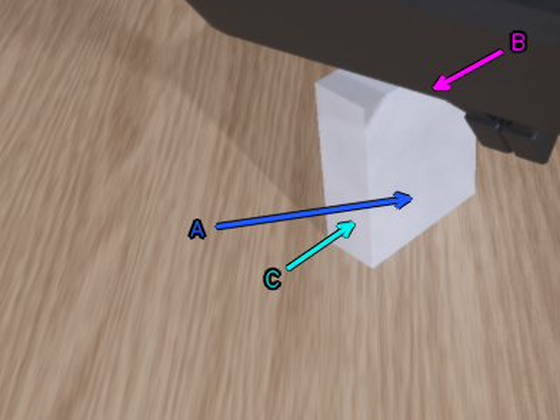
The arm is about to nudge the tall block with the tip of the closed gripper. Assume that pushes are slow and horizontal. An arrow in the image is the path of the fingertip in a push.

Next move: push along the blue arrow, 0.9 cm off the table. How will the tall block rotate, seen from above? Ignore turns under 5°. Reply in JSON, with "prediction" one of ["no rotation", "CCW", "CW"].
{"prediction": "CCW"}
